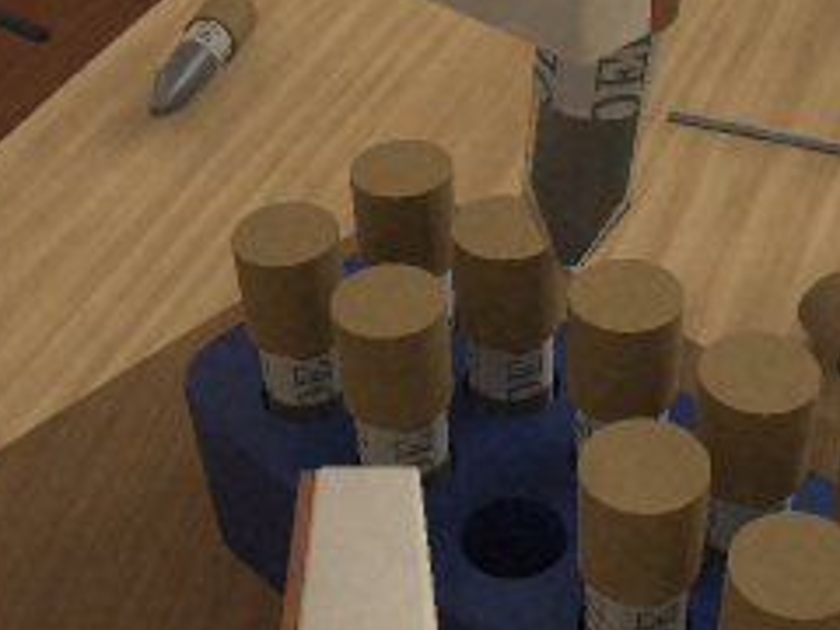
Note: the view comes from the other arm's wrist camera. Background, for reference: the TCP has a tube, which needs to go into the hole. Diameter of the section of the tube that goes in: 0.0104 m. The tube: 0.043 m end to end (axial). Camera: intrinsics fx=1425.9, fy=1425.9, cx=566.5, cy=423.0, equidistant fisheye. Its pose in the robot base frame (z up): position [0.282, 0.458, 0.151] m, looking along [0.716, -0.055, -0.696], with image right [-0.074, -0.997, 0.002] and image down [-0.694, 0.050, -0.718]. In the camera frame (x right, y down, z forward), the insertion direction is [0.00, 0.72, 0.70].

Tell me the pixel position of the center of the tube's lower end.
[567, 265]
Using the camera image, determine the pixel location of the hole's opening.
[513, 537]
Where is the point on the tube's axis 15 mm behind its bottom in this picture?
[584, 139]
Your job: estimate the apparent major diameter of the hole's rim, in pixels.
109
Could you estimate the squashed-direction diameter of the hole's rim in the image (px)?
81
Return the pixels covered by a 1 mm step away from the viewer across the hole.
6.8
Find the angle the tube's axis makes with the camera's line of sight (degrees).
48.8
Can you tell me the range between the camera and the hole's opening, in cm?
15.9 cm
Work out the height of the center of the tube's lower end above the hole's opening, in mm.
36
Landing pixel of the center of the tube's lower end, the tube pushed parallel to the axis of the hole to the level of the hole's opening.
[566, 517]
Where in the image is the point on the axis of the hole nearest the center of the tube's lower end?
[504, 285]
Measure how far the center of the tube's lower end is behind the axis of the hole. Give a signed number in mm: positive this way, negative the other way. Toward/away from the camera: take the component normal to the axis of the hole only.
3
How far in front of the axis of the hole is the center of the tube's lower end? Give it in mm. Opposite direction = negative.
-3
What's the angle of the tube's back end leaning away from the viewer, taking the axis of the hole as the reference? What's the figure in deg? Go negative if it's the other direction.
-3.9
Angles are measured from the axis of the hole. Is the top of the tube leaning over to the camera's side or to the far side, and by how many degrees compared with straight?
To the camera's side, 3.9 degrees.
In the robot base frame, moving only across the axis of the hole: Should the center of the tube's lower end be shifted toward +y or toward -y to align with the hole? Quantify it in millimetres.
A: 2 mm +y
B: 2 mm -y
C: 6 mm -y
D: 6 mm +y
D
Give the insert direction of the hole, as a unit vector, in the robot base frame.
[0.00, 0.00, -1.00]
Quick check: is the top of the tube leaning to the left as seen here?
No.
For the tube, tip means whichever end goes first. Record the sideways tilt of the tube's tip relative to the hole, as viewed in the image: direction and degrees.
Left, 5.7°
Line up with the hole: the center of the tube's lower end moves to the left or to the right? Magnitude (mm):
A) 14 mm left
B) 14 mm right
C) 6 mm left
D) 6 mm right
C
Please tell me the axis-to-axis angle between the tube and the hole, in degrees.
6.9
